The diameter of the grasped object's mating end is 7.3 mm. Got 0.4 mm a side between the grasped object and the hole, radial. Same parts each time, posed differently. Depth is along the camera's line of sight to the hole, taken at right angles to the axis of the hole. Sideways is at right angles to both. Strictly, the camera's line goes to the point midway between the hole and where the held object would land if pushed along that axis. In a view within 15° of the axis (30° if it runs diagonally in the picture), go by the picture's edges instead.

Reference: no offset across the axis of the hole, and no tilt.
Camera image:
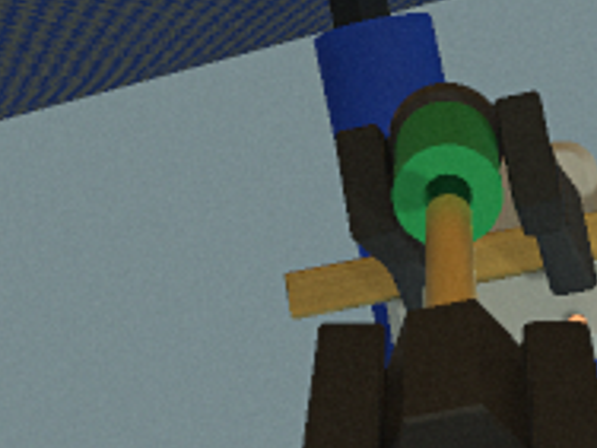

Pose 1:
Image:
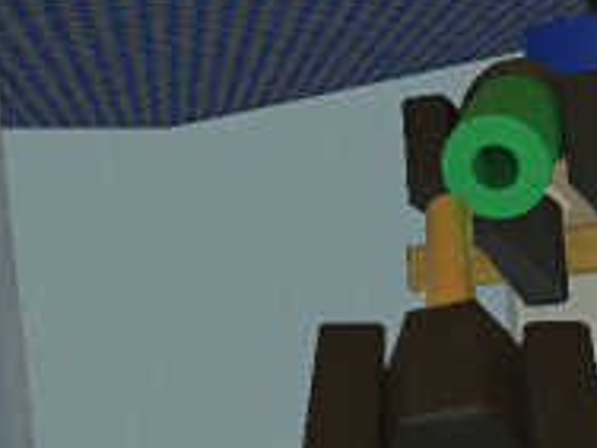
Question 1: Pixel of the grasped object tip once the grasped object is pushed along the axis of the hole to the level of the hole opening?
(462, 187)
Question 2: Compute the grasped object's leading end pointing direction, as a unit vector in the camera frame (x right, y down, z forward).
[0.00, -0.35, 0.94]
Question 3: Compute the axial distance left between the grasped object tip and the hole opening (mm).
12.6

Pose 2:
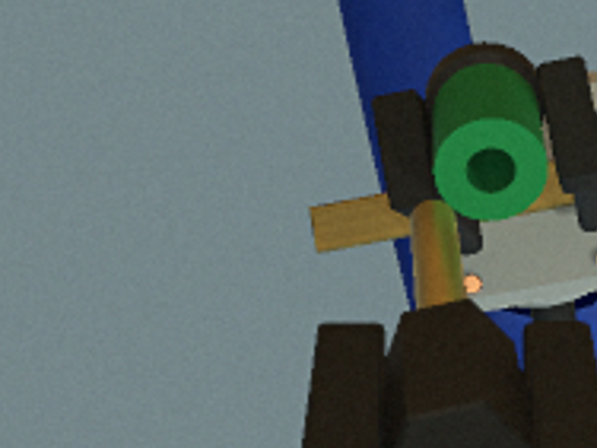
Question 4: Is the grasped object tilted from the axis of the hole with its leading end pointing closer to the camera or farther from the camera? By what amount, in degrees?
7° farther
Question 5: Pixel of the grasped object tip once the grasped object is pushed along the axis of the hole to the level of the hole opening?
(432, 209)
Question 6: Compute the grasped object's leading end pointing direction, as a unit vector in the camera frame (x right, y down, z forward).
[-0.04, -0.33, 0.94]
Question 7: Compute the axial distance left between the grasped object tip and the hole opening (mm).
4.1

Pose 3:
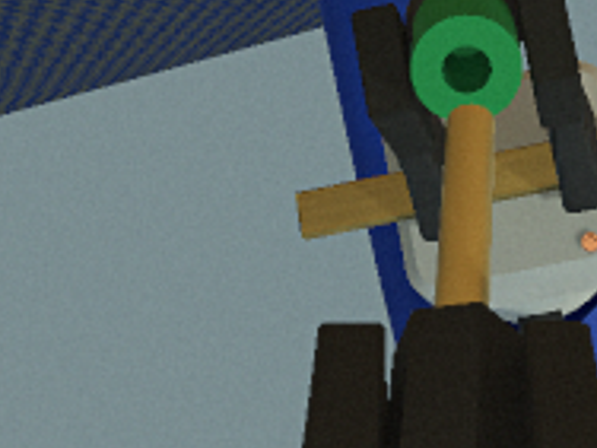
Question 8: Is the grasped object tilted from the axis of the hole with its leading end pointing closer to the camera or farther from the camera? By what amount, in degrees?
18° closer
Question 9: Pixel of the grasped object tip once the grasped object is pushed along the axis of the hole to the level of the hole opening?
(468, 92)
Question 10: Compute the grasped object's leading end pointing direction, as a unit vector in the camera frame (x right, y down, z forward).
[0.06, -0.62, 0.78]
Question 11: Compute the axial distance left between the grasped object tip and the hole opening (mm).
15.8

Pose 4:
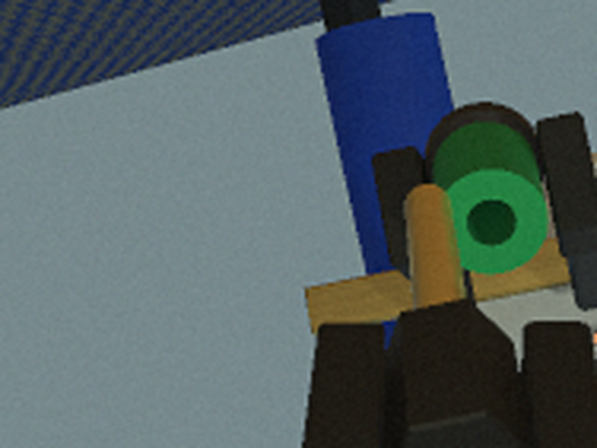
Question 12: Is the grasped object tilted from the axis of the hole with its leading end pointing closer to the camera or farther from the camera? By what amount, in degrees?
2° closer
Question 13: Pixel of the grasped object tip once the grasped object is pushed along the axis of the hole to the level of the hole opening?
(427, 202)
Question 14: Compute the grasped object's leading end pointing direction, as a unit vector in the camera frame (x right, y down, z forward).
[-0.05, -0.38, 0.92]
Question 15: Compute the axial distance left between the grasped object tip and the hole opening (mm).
1.1

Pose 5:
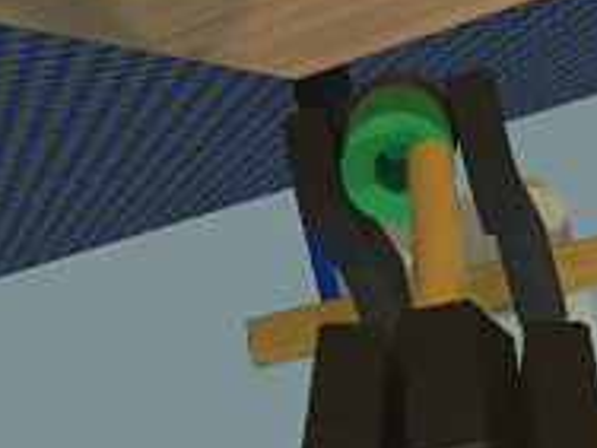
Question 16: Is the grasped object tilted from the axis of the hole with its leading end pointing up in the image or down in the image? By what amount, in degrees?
17° up
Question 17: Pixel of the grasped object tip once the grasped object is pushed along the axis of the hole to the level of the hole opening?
(429, 154)
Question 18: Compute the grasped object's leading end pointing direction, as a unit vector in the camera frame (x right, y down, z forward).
[-0.05, -0.52, 0.86]
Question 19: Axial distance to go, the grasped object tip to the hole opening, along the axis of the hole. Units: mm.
Unclear when looking along the axis: about 0 to 19 mm. A look from the side would help.

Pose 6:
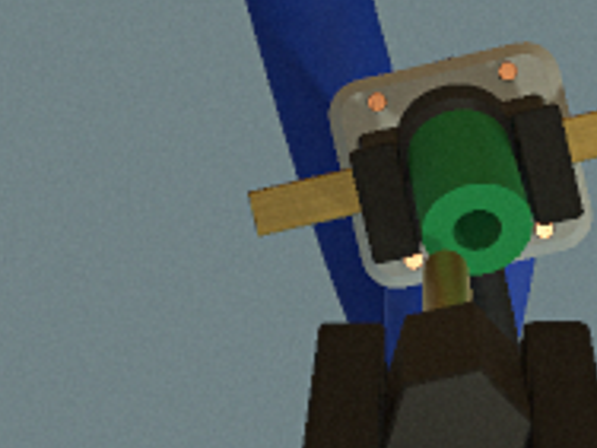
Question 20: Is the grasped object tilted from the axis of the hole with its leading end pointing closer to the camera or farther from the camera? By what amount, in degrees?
24° farther
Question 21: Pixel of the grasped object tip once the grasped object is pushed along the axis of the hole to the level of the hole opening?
(442, 255)
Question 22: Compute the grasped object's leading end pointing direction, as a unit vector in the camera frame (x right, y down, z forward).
[0.00, -0.17, 0.99]
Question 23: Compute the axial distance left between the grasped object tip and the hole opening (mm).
4.5

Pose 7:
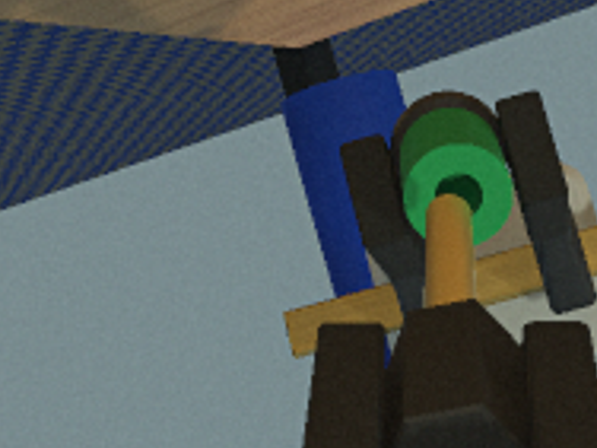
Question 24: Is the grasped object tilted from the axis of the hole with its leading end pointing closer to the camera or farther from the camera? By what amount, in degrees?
3° closer
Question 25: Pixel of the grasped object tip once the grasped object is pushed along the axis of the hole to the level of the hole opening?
(444, 196)
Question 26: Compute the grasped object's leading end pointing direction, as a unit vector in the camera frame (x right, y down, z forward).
[0.00, -0.35, 0.94]
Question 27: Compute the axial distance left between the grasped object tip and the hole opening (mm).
9.6
